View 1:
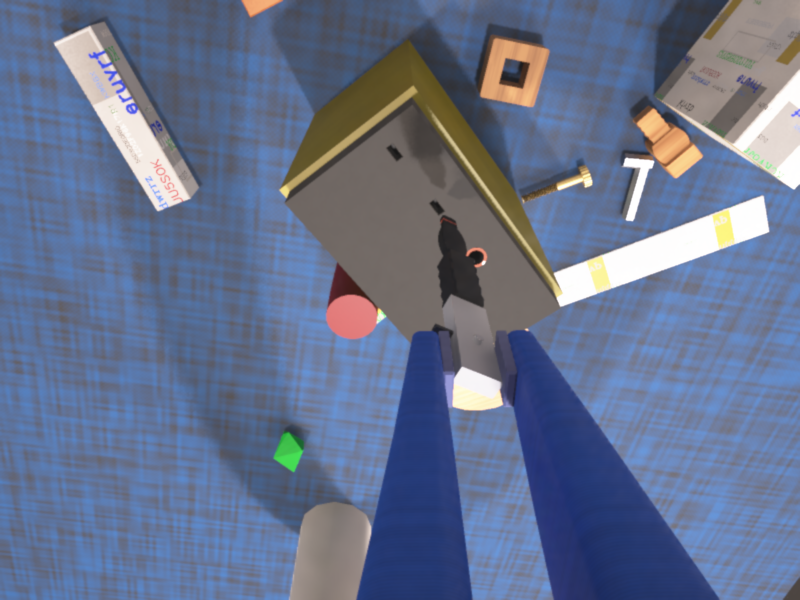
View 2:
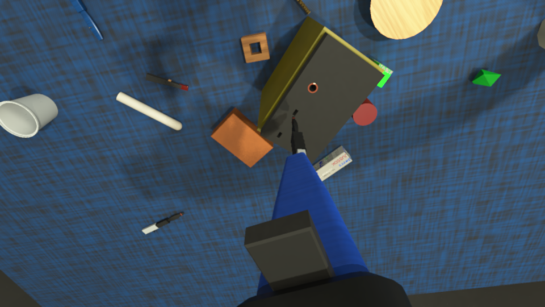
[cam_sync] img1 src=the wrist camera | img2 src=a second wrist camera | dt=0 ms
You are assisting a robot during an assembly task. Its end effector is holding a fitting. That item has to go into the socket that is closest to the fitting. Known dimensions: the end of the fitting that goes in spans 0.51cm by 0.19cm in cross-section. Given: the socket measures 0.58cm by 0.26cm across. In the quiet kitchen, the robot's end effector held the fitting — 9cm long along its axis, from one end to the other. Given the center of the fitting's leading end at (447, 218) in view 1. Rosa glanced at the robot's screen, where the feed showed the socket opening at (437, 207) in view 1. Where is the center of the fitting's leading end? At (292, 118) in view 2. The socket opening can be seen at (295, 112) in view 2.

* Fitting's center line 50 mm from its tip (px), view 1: (460, 290)
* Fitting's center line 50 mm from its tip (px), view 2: (298, 148)
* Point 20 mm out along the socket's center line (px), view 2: (297, 122)
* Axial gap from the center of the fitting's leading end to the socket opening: 15.8 mm
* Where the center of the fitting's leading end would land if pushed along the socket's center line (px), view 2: (291, 110)
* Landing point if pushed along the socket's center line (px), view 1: (444, 201)

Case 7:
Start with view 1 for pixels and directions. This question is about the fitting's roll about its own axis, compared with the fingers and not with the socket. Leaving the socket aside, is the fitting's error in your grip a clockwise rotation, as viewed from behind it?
Yes

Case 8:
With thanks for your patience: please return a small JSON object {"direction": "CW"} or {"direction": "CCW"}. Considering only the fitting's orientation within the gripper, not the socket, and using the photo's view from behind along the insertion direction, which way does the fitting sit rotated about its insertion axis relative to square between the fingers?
{"direction": "CW"}

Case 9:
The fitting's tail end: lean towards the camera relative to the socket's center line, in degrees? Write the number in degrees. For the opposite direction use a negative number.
-1

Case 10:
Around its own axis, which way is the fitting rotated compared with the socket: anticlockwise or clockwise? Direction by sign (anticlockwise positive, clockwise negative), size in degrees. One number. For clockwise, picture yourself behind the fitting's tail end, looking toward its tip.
27

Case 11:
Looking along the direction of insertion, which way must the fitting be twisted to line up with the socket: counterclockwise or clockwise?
clockwise

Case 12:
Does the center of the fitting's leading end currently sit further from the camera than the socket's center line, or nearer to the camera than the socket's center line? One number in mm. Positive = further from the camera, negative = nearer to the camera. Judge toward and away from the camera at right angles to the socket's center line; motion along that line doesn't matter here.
-1.8

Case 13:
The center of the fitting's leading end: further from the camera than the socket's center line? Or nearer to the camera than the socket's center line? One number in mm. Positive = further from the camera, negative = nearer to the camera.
-1.8
